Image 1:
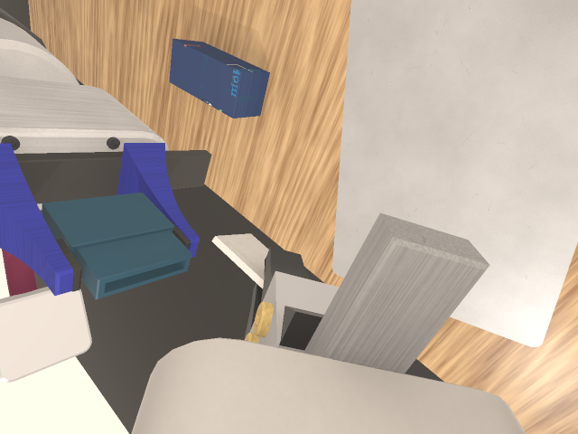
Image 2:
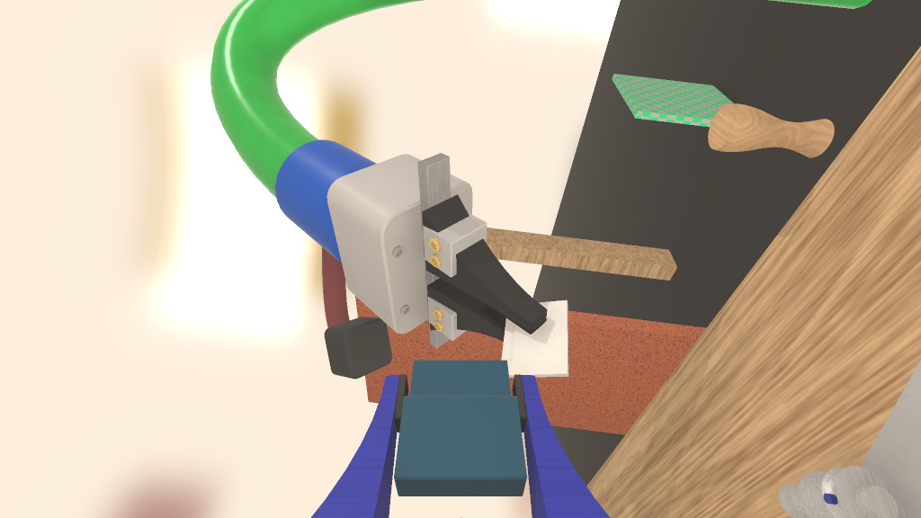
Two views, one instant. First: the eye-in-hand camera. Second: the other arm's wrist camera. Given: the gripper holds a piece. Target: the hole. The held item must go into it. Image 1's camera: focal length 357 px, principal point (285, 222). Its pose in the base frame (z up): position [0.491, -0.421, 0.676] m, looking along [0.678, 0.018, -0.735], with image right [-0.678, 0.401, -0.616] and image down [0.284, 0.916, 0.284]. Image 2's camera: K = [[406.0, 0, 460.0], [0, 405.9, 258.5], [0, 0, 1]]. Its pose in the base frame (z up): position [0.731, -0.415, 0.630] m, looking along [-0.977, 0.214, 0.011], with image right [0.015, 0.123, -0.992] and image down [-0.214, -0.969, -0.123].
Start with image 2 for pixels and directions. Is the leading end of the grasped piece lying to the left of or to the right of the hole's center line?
right
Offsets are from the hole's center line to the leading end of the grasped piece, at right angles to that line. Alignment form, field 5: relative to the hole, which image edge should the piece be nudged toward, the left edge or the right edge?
Left edge
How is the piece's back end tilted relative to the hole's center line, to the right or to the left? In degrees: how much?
right, 11°
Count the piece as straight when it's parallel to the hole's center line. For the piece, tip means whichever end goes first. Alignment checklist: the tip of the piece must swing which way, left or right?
right
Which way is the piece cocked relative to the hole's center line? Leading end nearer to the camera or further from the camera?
further
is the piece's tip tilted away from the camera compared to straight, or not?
yes
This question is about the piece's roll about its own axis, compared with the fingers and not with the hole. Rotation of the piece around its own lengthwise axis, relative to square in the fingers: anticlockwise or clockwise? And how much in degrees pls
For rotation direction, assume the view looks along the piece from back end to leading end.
clockwise, 19°
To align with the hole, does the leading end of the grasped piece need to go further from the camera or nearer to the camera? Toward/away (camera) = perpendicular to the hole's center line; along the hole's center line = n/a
nearer
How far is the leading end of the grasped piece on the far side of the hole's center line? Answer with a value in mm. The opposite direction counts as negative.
14.4
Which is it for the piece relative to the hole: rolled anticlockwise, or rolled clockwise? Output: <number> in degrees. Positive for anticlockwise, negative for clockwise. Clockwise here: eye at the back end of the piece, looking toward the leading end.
-20
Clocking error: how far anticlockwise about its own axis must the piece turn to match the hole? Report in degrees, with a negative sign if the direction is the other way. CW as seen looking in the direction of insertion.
20
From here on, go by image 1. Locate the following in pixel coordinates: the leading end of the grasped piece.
(232, 236)
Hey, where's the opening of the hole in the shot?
(148, 275)
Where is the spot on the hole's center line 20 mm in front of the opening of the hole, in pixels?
(185, 320)
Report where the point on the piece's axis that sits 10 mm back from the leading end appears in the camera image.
(254, 256)
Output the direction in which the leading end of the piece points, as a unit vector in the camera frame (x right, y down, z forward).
[-0.74, -0.62, 0.28]
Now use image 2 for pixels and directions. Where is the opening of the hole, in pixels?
(460, 366)
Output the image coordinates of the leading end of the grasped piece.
(533, 376)
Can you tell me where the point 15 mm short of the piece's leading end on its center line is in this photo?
(535, 339)
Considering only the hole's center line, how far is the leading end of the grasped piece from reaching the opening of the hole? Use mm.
4.7 mm
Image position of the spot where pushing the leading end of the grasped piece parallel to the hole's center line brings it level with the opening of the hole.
(535, 387)
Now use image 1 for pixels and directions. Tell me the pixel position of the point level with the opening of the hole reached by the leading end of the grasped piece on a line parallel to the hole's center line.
(224, 228)
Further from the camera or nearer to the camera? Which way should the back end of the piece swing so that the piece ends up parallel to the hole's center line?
nearer
